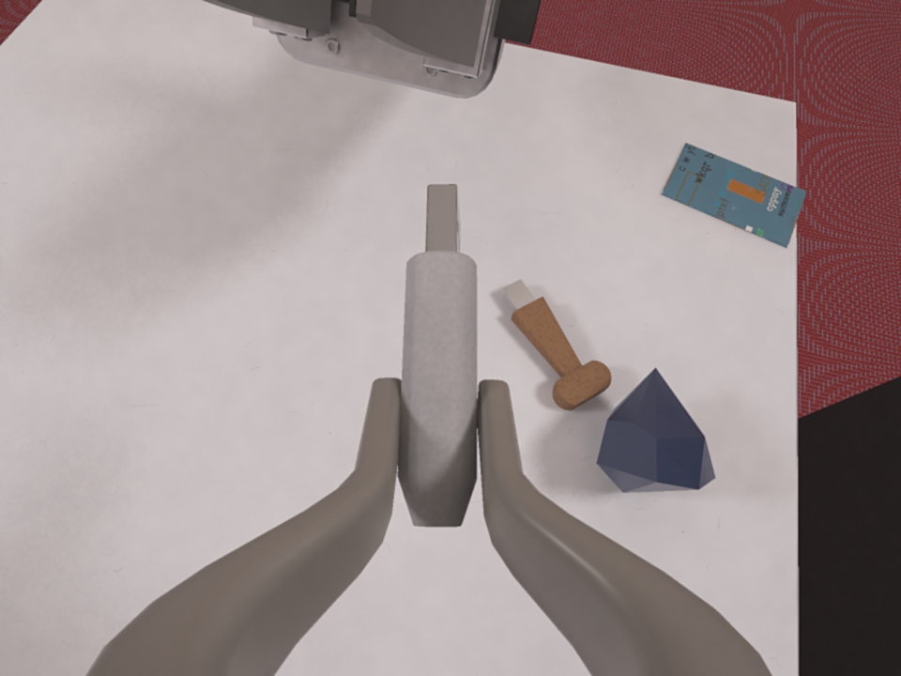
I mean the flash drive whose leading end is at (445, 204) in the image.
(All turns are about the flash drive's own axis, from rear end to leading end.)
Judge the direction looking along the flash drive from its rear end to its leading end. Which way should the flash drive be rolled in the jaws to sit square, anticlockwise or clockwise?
clockwise
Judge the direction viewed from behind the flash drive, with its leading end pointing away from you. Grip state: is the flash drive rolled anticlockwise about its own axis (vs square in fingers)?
yes
